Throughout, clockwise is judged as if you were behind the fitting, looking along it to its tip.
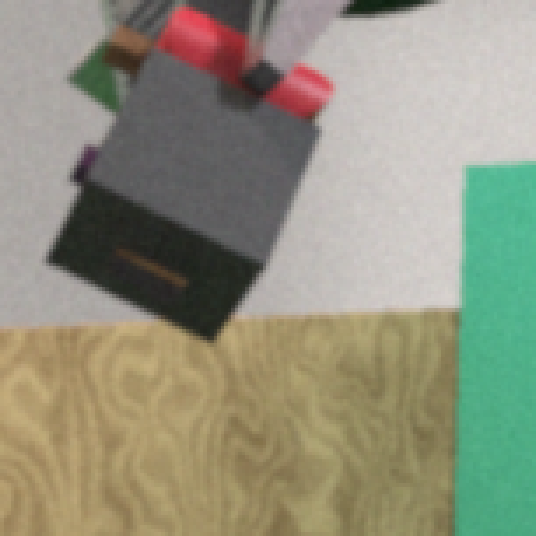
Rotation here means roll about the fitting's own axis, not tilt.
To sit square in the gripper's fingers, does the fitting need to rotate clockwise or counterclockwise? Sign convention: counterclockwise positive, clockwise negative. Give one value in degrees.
+13
